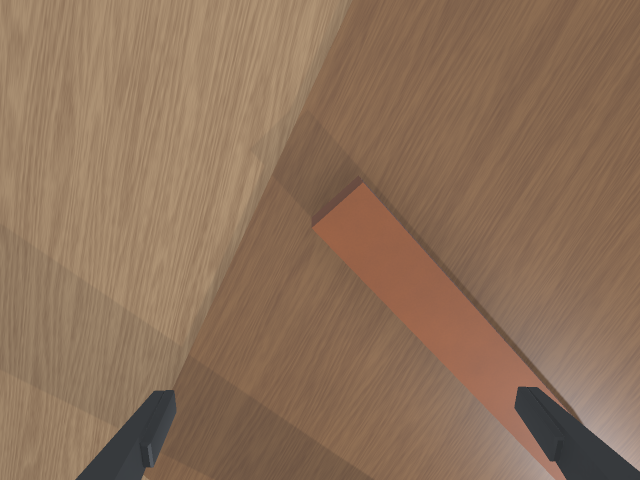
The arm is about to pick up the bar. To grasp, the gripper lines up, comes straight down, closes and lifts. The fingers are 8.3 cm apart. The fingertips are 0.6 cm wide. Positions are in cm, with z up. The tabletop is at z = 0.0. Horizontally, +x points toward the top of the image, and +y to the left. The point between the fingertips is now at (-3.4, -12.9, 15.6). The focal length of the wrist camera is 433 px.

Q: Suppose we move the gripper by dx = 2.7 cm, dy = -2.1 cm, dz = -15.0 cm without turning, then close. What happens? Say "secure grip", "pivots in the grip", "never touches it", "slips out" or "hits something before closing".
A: slips out

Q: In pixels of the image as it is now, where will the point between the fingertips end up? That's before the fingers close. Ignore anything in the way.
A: (361, 178)

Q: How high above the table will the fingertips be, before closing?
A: 0.6 cm

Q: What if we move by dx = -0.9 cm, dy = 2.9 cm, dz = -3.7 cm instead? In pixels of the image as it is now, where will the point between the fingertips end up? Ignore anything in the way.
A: (248, 349)

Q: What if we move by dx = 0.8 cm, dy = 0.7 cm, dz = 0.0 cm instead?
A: (319, 371)

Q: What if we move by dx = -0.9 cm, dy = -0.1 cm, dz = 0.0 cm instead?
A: (351, 426)
